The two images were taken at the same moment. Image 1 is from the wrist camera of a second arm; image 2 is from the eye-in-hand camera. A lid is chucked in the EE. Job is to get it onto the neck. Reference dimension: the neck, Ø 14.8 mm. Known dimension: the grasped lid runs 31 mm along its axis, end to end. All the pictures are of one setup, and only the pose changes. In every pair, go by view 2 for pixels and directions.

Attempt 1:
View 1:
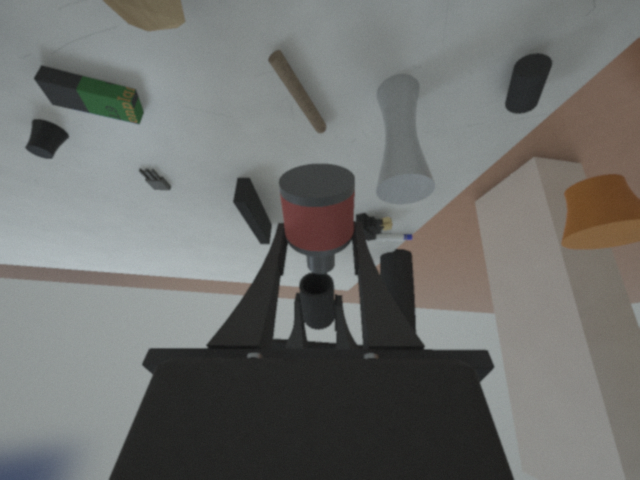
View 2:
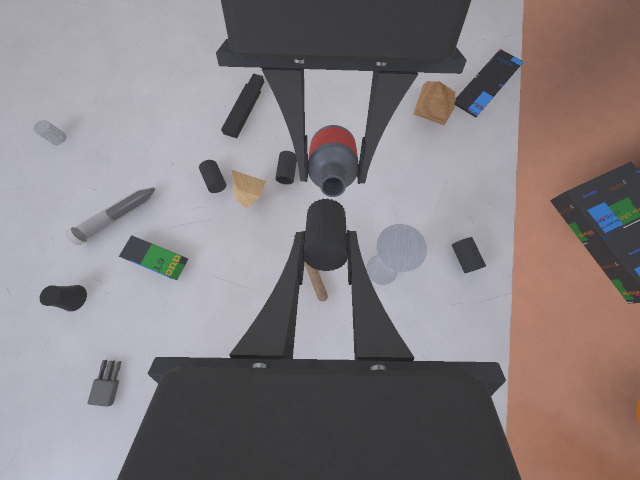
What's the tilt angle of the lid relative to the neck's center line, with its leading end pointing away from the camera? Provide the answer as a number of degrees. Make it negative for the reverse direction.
-1
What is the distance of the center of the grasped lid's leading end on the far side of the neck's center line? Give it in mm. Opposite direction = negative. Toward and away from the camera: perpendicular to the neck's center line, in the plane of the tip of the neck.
+4.5
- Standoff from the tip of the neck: 19.6 mm

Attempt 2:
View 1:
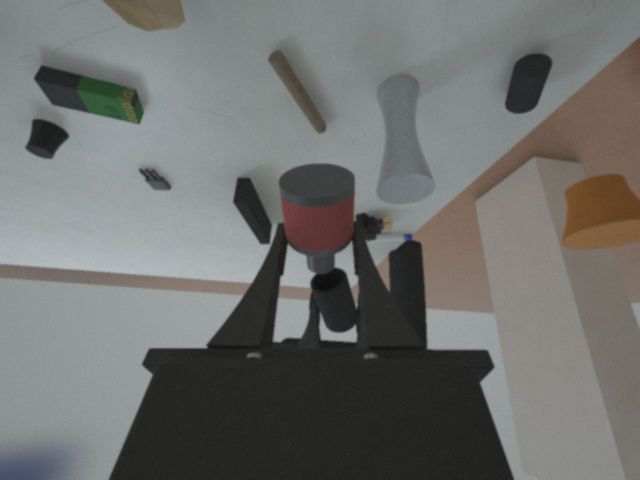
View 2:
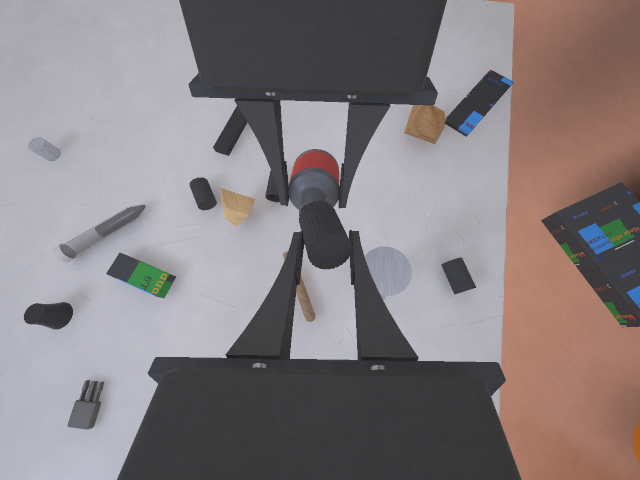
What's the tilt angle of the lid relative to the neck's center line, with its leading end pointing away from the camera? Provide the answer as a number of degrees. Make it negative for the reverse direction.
+7
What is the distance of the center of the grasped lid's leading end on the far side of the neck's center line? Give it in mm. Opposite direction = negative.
-3.2
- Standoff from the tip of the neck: 8.3 mm

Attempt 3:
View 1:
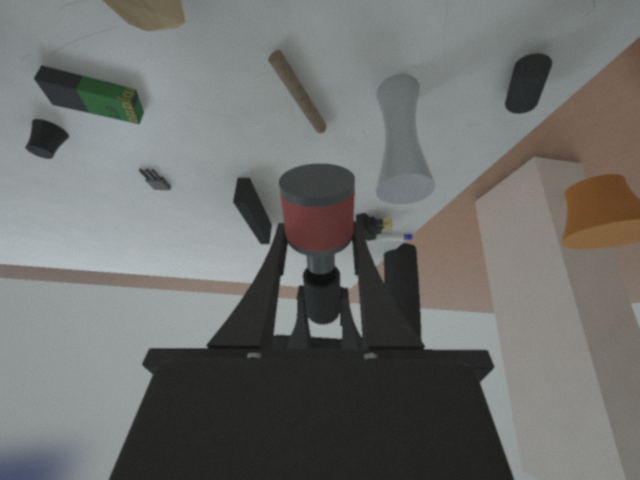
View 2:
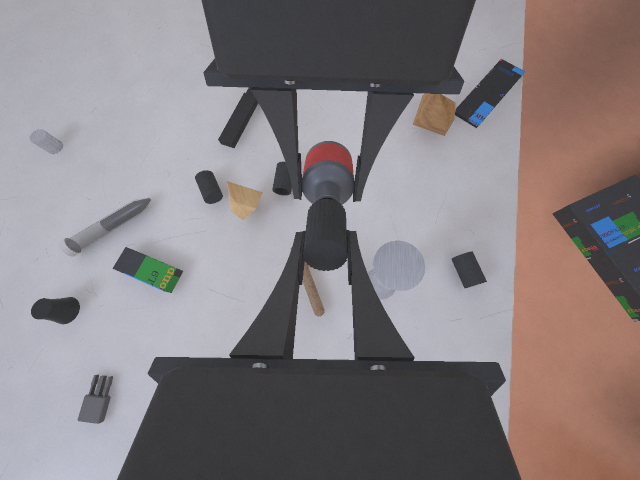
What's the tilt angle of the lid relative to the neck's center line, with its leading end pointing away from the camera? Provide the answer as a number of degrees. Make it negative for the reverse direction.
0
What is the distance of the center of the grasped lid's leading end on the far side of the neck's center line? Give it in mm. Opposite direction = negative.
0.0
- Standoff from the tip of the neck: 7.4 mm

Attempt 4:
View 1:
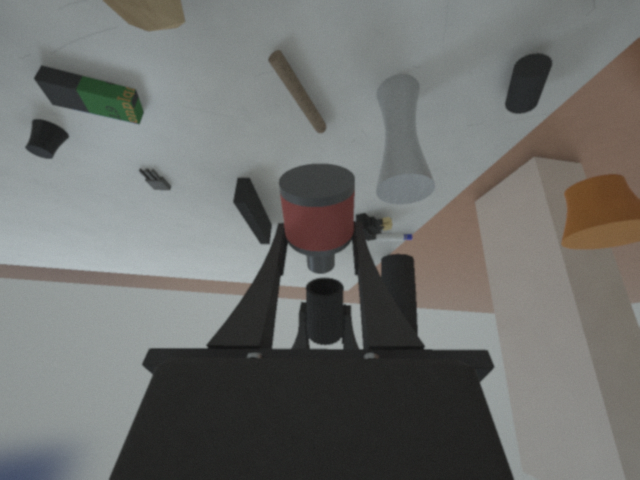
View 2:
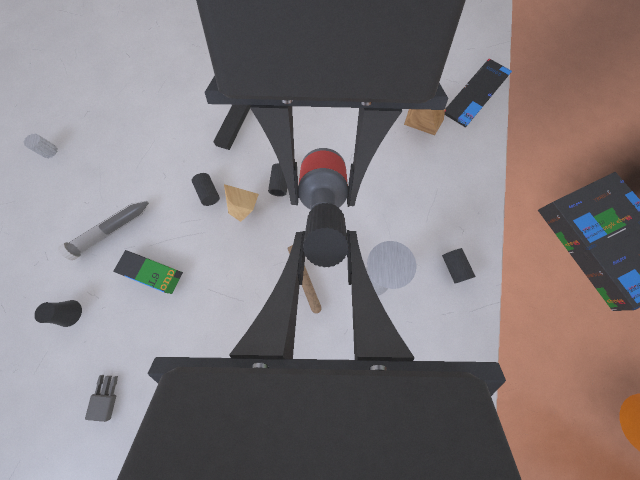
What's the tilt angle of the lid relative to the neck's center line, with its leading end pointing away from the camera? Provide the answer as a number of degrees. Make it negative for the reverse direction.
+17
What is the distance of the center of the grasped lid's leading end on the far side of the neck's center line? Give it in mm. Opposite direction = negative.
-4.2
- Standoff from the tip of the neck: 12.4 mm

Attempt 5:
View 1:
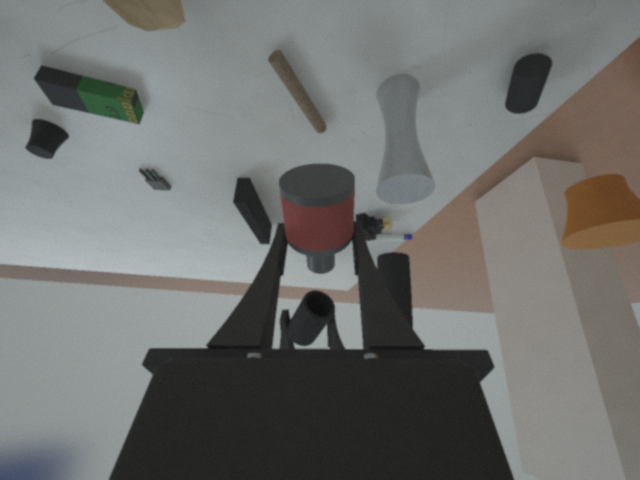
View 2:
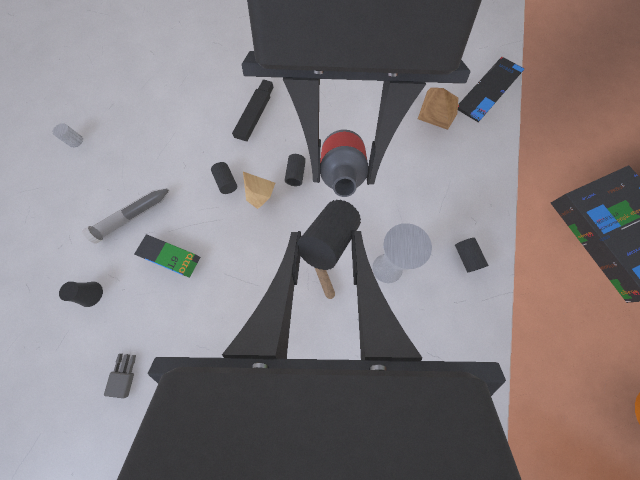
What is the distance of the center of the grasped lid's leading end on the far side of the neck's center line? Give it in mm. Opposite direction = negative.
-1.7
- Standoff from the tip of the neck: 30.6 mm

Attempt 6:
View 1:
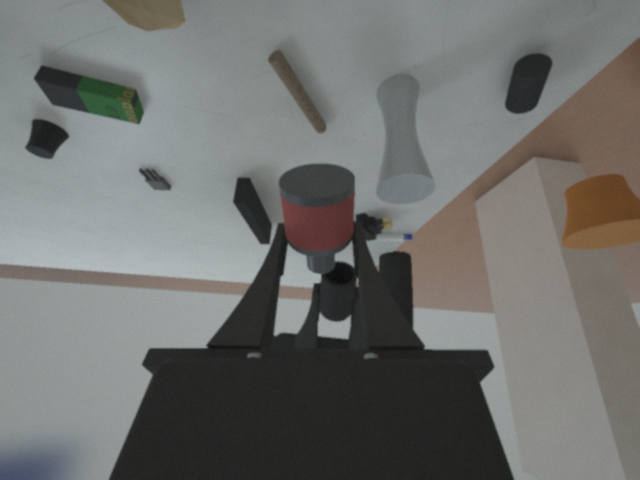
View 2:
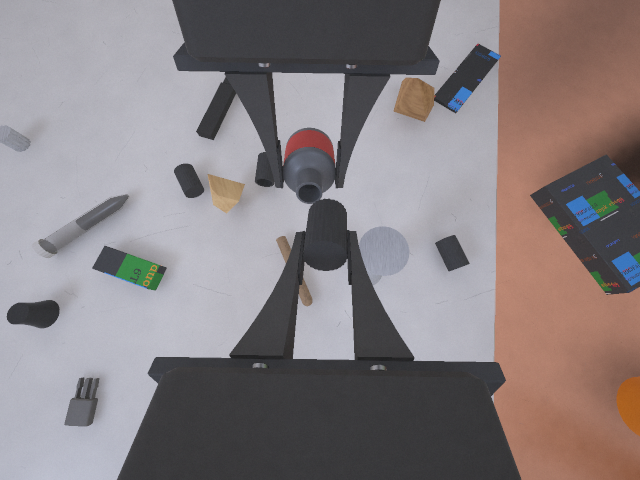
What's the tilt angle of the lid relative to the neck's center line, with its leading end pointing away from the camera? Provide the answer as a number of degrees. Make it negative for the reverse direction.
0
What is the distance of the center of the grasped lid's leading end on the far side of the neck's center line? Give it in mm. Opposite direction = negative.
+5.5
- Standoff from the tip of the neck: 11.7 mm
